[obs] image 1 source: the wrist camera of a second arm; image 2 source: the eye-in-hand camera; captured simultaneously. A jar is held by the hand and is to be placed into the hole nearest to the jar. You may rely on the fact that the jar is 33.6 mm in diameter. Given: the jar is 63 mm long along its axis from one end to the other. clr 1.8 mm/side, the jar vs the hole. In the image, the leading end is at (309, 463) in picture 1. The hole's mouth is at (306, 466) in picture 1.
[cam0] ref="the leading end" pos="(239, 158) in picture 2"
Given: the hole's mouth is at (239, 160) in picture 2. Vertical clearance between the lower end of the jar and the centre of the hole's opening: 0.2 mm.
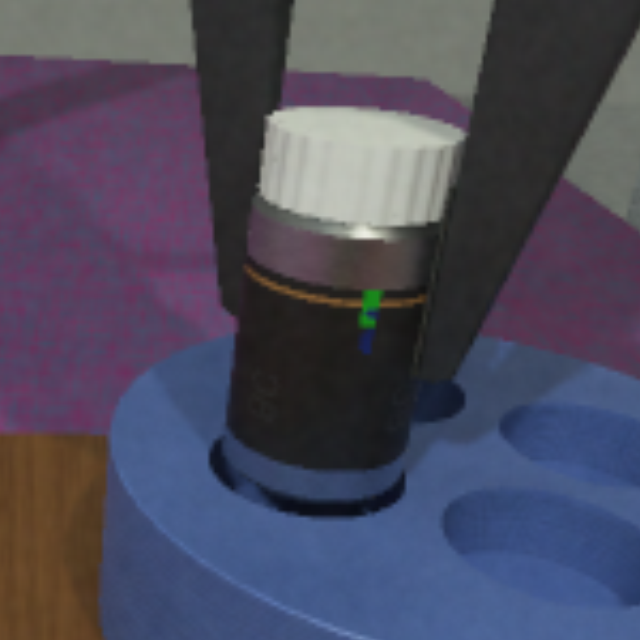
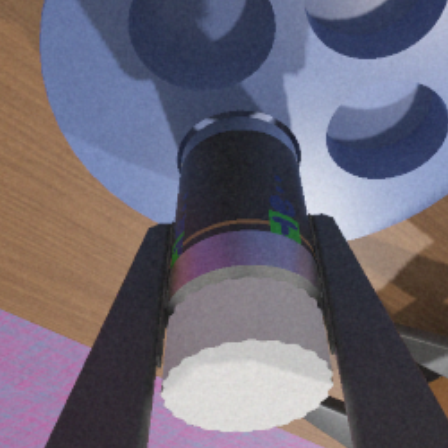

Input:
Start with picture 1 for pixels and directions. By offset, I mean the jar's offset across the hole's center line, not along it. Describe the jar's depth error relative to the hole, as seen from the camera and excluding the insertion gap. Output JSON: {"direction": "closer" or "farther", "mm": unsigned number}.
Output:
{"direction": "farther", "mm": 1}
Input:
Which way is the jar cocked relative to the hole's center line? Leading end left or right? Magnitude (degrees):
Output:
0°
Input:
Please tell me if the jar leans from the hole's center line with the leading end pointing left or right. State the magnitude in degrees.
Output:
0°
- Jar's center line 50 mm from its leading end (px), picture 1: (352, 205)
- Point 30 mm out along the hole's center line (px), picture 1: (329, 318)
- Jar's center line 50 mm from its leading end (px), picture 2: (245, 320)
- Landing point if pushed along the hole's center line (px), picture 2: (239, 157)
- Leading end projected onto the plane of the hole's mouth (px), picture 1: (309, 464)
